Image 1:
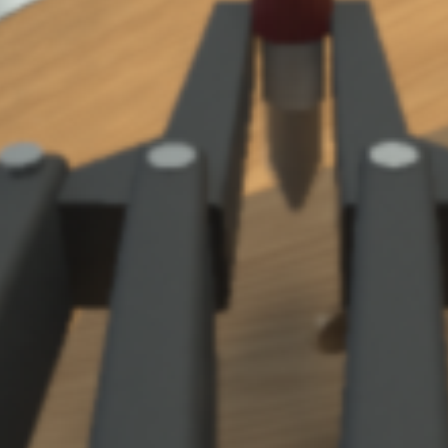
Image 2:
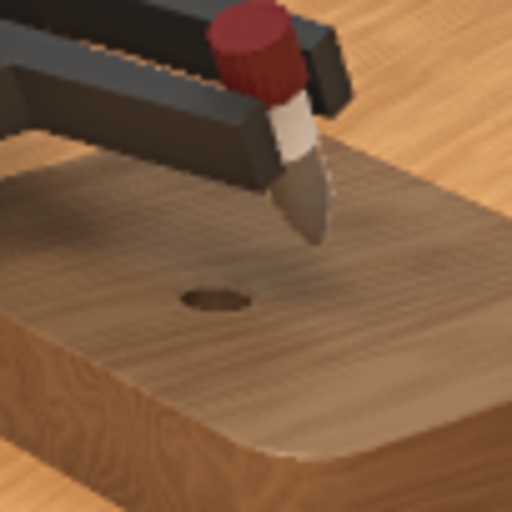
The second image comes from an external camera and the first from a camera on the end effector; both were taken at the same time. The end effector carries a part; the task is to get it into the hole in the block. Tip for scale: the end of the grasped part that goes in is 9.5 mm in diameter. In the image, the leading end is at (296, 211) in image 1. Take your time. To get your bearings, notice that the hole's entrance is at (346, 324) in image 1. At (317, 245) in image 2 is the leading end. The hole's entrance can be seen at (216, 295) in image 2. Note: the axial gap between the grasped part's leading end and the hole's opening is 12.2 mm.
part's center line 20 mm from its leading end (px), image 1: (293, 96)
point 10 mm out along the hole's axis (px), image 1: (316, 275)
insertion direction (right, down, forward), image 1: [0.43, 0.85, 0.29]
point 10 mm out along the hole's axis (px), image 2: (219, 231)
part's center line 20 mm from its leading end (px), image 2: (284, 140)
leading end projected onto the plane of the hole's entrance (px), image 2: (312, 324)
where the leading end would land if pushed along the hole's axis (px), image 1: (329, 268)

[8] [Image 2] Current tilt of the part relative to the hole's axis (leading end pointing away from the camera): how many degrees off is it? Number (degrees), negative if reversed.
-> 20

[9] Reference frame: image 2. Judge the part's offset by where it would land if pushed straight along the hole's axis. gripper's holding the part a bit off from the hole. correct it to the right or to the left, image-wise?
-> to the left

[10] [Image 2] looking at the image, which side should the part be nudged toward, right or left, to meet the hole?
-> left

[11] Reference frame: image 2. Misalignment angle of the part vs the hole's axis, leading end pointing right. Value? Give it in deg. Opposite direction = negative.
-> 16

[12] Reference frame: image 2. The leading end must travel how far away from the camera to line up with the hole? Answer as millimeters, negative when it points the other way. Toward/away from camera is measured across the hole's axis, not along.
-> 8.1
